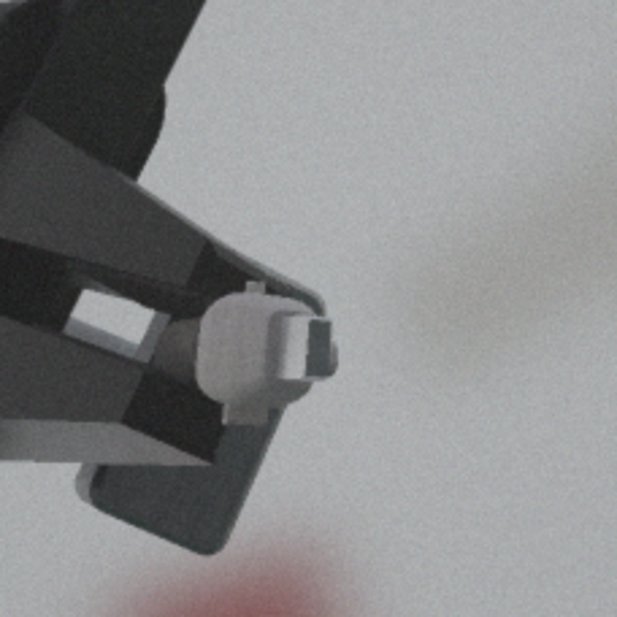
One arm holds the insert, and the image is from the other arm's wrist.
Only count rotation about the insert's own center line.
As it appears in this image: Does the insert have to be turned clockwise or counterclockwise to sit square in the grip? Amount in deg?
19° clockwise

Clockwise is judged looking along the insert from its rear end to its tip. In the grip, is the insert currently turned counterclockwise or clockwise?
clockwise

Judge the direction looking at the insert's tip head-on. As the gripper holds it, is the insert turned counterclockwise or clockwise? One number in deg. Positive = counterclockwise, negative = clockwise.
19
